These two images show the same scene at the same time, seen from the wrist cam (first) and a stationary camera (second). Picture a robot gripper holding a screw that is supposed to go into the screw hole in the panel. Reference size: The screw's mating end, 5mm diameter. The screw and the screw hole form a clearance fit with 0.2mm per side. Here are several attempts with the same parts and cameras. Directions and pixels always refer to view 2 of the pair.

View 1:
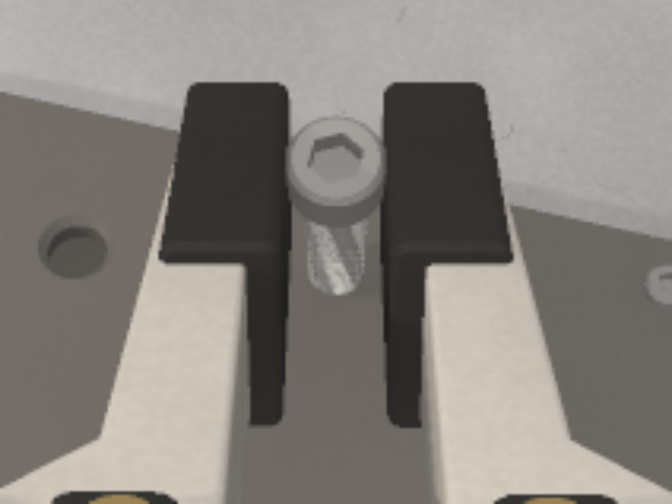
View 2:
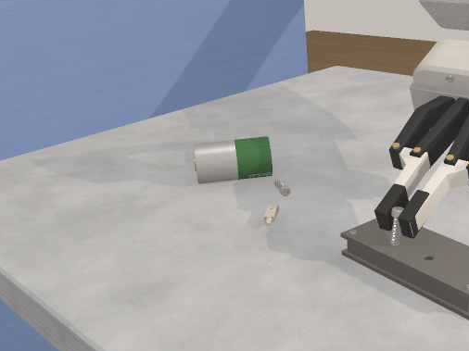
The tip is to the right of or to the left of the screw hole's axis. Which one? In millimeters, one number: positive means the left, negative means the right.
+19
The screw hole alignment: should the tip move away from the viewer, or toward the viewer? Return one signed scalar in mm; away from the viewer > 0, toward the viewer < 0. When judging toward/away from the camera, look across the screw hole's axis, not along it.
-14
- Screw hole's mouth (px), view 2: [428, 257]

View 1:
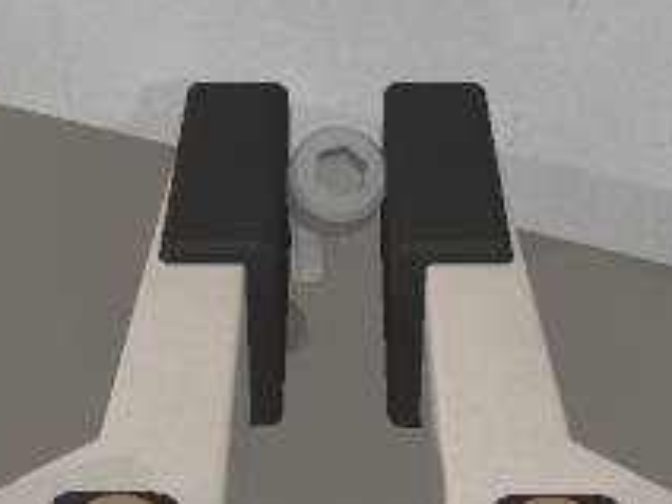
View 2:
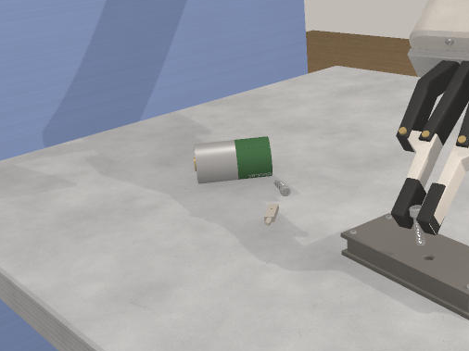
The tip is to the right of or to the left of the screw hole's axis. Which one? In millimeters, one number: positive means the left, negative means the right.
+4
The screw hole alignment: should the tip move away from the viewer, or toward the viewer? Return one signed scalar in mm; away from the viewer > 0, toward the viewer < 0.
+2
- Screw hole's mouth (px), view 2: [428, 257]

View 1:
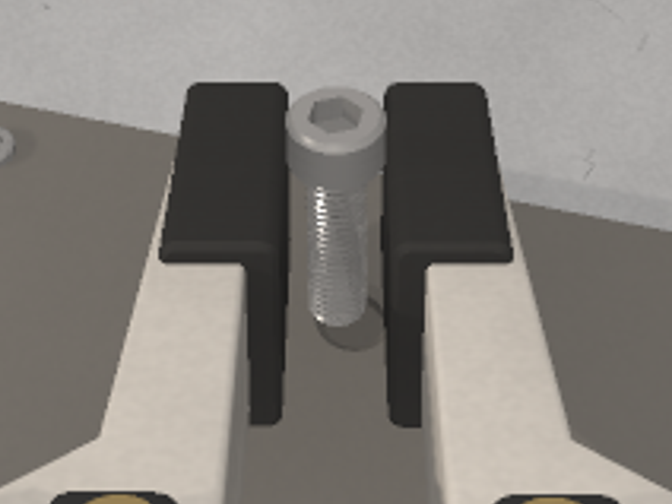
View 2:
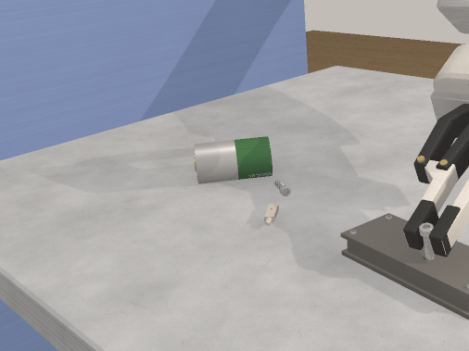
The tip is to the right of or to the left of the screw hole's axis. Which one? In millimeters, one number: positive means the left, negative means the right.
-1
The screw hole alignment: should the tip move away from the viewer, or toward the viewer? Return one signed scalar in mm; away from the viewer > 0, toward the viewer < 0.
+1
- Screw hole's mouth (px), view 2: [428, 257]

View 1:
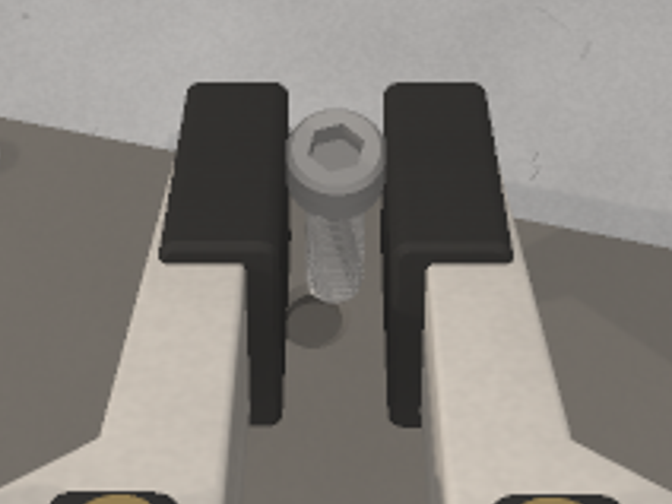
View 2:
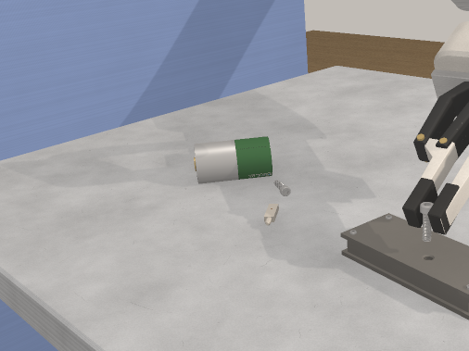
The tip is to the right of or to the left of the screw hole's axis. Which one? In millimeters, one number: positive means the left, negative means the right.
+1
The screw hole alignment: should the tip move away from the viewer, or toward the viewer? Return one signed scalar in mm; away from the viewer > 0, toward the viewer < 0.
-2
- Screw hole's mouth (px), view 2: [428, 257]
